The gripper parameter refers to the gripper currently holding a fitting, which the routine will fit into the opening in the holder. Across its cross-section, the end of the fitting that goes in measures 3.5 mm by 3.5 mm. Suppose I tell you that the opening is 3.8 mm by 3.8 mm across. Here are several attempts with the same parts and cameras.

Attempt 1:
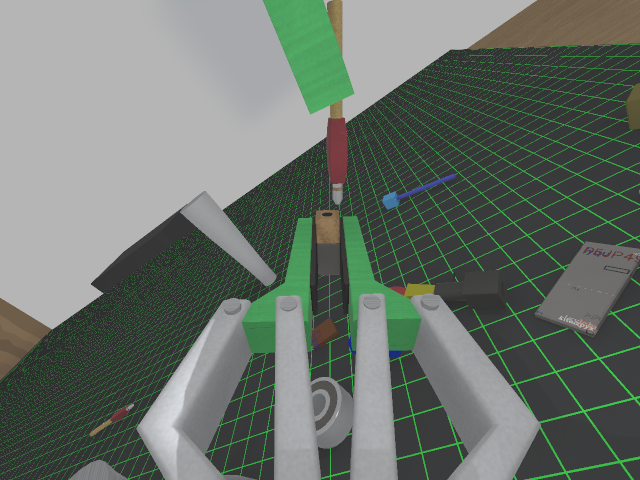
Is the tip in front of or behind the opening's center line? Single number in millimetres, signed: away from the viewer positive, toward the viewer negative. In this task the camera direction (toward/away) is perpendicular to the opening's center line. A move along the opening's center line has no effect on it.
8

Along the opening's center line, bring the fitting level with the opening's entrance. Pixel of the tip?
(337, 205)

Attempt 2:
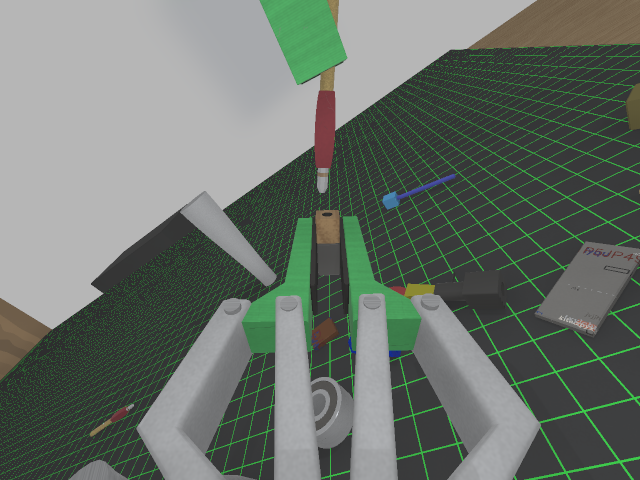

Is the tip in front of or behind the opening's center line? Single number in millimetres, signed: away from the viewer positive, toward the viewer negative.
-3

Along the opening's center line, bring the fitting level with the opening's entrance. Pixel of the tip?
(322, 217)

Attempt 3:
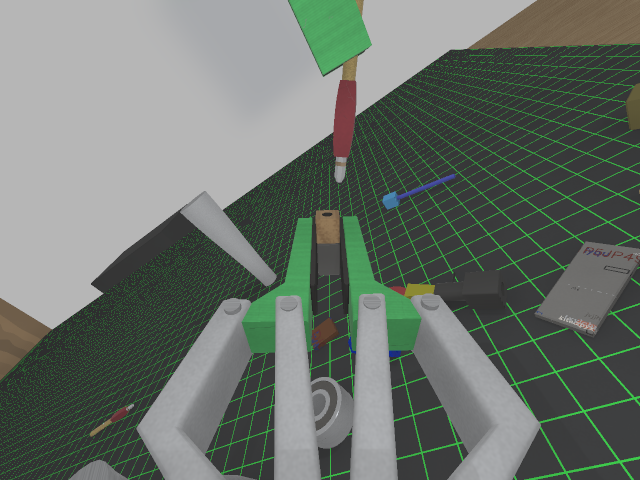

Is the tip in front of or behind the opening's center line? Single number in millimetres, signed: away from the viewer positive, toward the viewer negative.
0

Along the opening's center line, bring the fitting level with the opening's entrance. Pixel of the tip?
(339, 213)

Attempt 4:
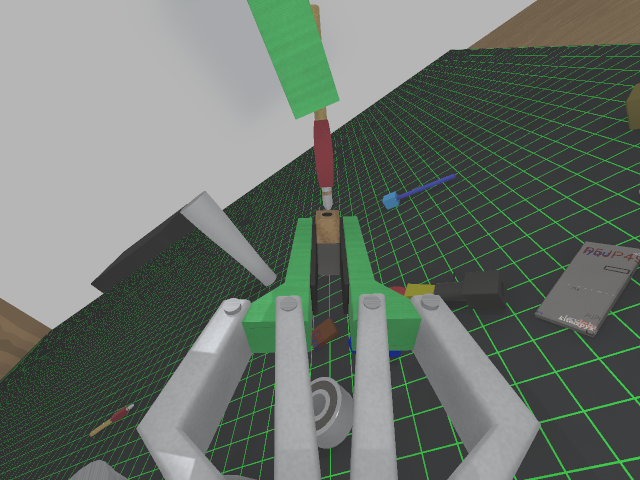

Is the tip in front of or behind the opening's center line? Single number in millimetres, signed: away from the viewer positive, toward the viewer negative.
3

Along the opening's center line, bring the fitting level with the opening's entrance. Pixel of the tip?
(328, 211)

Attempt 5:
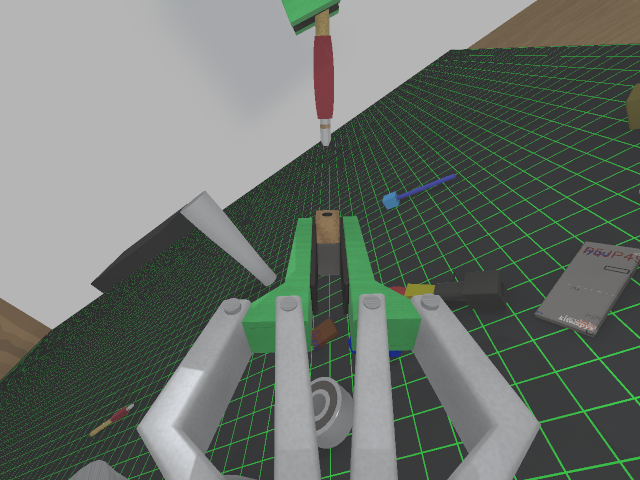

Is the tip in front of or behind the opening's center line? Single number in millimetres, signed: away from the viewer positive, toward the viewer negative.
4

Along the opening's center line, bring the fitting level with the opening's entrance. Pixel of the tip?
(327, 210)

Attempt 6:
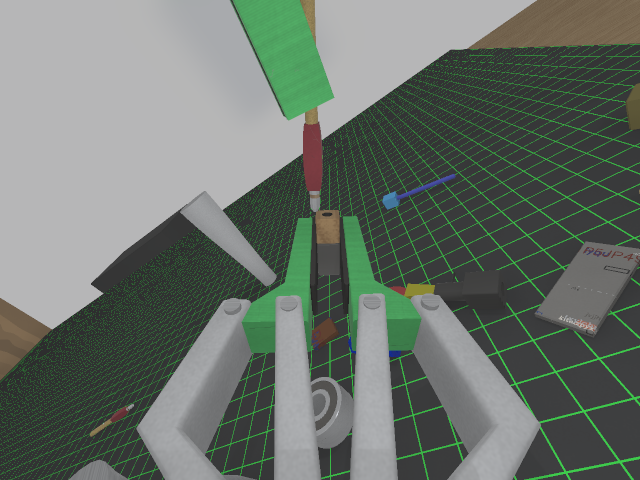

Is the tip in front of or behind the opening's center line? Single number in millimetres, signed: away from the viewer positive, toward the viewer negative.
3

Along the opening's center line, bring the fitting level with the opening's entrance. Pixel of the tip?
(315, 211)

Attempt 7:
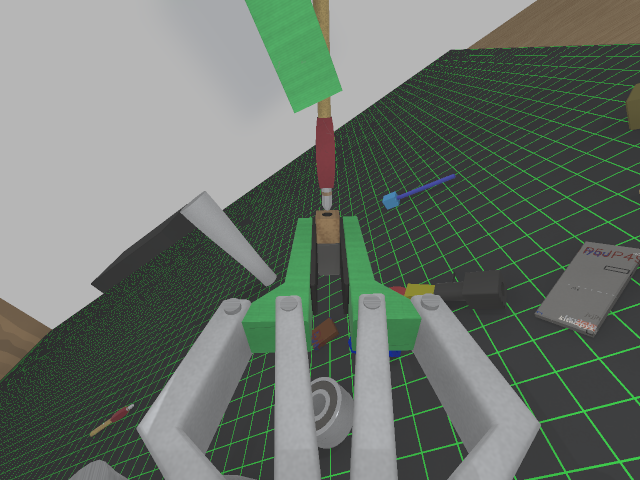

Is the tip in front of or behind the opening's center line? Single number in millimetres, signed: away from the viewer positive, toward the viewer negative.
0

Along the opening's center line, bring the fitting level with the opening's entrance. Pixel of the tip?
(327, 214)

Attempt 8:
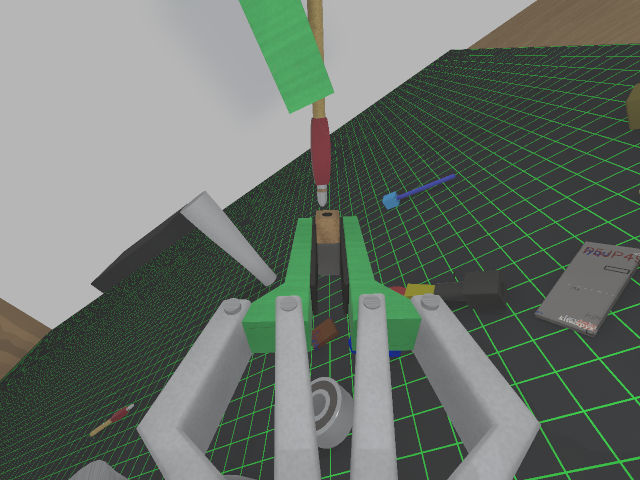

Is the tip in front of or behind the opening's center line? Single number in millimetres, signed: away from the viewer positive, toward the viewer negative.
6

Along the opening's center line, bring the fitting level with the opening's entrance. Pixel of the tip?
(322, 209)
